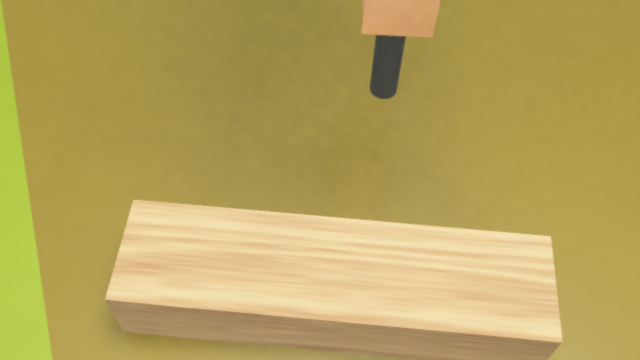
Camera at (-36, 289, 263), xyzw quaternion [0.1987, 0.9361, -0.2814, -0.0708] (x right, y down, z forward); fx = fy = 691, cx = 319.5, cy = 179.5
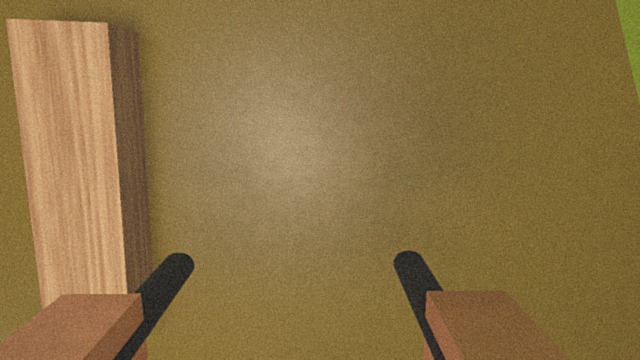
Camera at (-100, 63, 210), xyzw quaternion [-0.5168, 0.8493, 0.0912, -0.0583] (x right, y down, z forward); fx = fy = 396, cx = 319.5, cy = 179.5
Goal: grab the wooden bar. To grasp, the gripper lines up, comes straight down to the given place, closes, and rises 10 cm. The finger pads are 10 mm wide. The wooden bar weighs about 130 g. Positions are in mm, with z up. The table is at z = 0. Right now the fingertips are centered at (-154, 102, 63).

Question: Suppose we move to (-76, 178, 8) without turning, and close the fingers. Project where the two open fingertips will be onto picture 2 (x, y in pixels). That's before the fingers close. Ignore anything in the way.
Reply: (22, 157) and (174, 155)

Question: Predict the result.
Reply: It's held firmly, and lifts cleanly.

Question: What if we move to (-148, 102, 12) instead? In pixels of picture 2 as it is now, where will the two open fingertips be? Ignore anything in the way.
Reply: (220, 213) and (370, 211)

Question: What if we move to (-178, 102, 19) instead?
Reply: (245, 265) and (396, 264)

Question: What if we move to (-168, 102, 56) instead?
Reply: (218, 282) and (402, 280)

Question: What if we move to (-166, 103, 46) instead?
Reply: (218, 269) and (393, 267)
